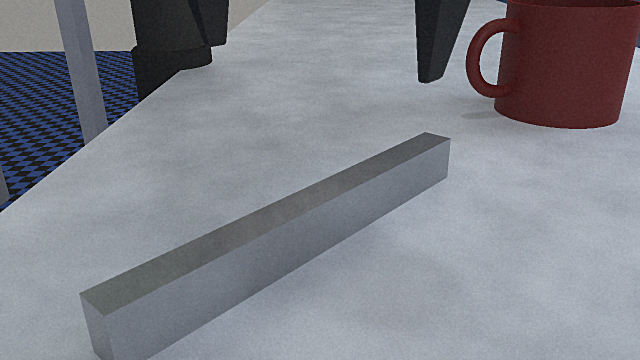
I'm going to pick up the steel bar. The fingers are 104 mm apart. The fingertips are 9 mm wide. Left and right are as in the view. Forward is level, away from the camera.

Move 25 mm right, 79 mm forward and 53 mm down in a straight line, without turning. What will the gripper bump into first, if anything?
Nothing
